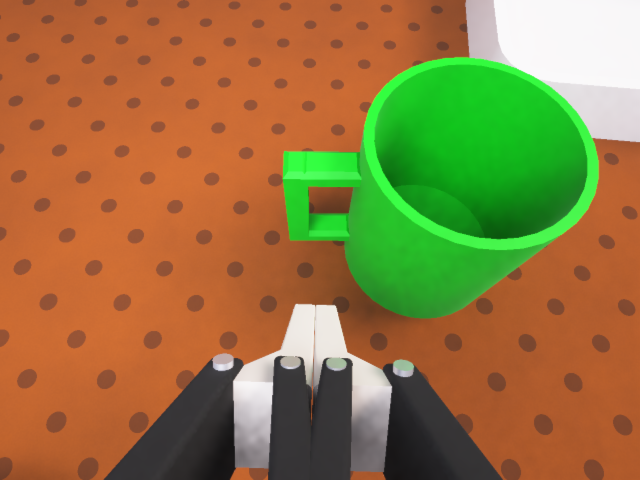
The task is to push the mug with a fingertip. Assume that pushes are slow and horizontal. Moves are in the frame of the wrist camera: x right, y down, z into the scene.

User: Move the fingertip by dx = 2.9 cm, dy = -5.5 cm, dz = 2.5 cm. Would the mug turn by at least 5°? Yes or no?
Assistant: Yes
